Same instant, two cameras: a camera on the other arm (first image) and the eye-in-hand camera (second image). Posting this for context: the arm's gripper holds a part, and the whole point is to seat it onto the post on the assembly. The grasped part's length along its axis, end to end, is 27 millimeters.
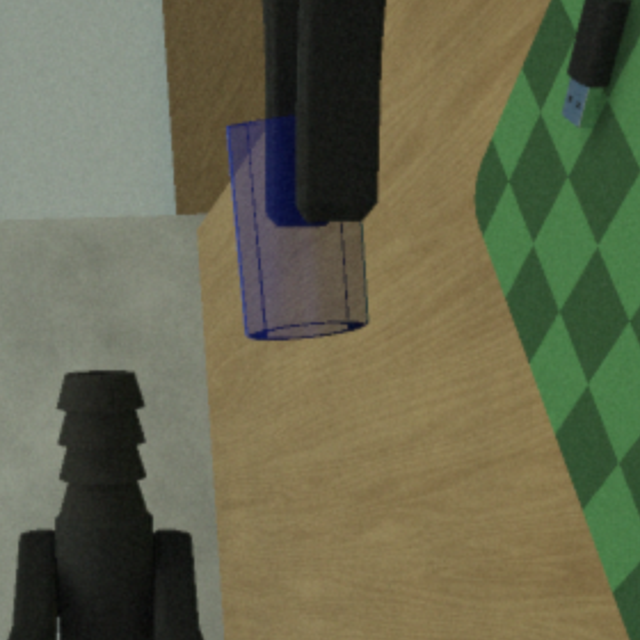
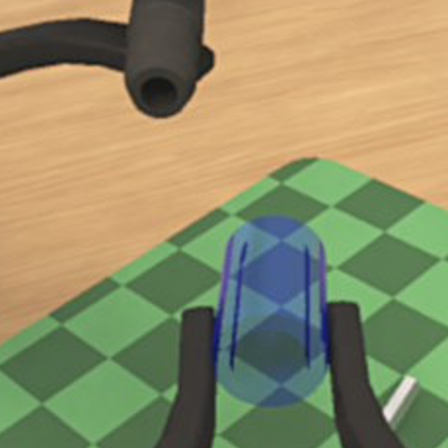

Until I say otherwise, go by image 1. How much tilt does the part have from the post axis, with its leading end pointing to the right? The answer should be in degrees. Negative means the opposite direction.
5
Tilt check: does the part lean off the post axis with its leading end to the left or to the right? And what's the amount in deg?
right, 5°
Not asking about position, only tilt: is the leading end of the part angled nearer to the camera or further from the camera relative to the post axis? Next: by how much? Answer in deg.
further, 4°
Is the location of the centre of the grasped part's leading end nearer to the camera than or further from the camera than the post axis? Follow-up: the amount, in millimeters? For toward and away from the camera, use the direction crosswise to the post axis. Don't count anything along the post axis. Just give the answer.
further, 19.3 mm
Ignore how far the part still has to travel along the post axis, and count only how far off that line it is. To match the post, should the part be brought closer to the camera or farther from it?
Closer
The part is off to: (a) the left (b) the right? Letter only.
b
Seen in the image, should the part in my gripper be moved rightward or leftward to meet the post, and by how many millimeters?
Leftward, 25.9 mm
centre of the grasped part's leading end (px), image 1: (306, 330)
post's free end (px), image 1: (99, 373)
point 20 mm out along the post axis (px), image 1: (95, 199)
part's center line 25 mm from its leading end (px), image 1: (291, 133)
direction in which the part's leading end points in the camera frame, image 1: [0.12, 0.95, 0.28]
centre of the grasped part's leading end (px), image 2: (275, 258)
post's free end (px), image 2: (158, 93)
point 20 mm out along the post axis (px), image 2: (150, 170)
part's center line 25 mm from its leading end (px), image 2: (270, 354)
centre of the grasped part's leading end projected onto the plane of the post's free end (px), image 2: (274, 245)
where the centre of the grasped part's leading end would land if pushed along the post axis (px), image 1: (306, 357)
